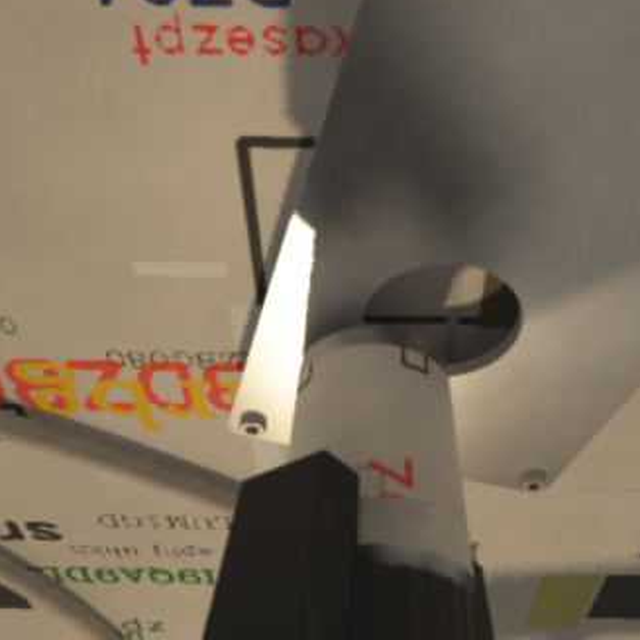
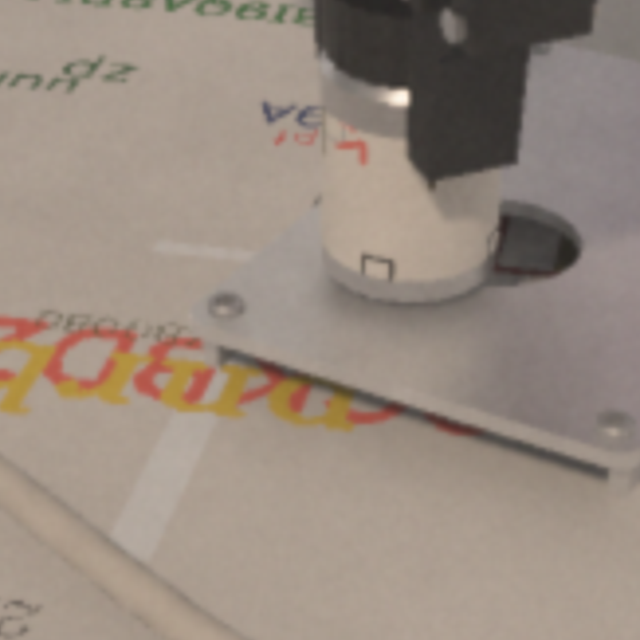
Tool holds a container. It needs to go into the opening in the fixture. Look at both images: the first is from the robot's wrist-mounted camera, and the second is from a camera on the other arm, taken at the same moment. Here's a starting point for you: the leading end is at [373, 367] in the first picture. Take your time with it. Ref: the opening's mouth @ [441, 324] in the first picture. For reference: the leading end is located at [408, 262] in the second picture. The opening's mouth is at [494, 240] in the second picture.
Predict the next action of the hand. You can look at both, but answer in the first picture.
Swing the container's tail end 2° to the near side, pivoting on its leading end. Move the container 14.1 mm right and 10.9 mm to the near side. Then guide it straight in.
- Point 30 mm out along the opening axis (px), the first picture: [460, 478]
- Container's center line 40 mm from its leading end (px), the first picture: [373, 602]
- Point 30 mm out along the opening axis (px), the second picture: [501, 85]
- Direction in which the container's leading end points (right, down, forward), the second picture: [-0.05, 0.83, 0.56]
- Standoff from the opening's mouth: 0.7 mm
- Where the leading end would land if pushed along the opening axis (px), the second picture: [408, 266]
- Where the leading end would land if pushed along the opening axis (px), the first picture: [373, 364]

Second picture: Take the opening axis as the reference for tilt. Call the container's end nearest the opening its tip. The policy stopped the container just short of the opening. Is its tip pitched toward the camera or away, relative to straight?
Its tip is pitched away from the camera.

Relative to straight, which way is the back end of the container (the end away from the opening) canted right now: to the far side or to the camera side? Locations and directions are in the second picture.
Camera side

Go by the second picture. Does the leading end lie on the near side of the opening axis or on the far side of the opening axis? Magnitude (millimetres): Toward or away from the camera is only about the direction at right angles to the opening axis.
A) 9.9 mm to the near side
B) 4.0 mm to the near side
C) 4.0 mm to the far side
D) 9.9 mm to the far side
A

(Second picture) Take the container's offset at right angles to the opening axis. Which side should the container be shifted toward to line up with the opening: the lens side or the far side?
the far side

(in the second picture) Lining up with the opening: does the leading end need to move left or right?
Right
